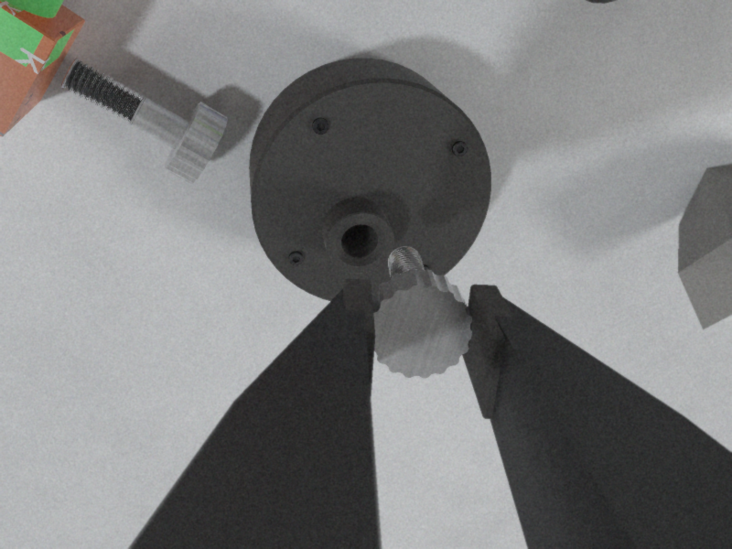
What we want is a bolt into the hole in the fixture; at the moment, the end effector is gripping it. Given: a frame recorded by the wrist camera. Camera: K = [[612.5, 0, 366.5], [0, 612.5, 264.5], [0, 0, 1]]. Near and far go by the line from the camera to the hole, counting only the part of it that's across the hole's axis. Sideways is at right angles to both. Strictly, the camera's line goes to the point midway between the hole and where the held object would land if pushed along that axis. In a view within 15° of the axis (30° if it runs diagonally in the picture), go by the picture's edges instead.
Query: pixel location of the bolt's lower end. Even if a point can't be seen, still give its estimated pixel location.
[404, 260]
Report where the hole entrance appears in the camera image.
[360, 244]
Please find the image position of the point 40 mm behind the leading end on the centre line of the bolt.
[418, 324]
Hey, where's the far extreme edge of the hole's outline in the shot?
[367, 259]
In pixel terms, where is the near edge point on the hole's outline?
[353, 229]
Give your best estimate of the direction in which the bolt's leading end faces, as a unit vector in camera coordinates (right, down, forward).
[-0.03, -0.38, 0.93]
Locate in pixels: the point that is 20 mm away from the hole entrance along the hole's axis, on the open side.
[373, 277]
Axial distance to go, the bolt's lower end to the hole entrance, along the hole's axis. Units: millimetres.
11 mm
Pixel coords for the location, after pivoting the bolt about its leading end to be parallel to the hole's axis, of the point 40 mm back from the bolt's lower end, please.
[444, 341]
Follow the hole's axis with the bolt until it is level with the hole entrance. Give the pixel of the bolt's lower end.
[396, 243]
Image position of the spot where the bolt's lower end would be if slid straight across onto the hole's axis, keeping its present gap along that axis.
[367, 261]
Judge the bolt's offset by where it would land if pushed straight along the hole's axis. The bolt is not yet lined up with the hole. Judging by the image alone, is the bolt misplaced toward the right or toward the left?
Toward the right
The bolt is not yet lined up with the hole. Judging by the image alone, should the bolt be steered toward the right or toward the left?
Toward the left
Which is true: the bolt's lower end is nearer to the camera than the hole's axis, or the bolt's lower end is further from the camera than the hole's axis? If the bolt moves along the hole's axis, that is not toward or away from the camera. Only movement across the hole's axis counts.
further
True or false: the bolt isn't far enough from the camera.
False
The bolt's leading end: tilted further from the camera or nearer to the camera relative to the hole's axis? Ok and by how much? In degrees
further, 10°
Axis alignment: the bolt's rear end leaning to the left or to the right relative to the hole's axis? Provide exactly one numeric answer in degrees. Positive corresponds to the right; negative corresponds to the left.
-6
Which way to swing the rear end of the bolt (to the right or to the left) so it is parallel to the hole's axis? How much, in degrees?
right, 6°
